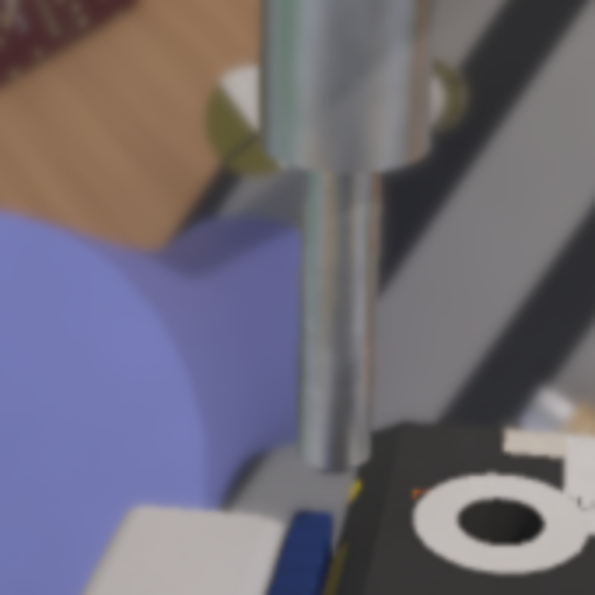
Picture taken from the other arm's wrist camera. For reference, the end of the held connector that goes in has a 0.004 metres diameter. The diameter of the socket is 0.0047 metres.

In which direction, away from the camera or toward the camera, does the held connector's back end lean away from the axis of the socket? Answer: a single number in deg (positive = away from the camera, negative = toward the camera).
0

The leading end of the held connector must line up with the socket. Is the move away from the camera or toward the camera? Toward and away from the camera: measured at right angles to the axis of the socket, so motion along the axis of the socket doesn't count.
Toward

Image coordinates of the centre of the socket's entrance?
(500, 522)

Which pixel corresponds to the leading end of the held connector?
(332, 460)

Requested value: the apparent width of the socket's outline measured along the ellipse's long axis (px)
89 px

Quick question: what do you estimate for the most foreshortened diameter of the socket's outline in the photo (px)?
49 px

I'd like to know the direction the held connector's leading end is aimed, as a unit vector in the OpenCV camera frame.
[-0.05, 0.96, 0.29]

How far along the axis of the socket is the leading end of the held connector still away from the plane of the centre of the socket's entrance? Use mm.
3 mm

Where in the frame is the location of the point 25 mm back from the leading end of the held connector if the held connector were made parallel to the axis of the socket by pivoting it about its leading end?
(348, 7)

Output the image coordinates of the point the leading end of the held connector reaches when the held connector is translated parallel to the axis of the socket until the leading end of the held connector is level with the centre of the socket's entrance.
(331, 503)
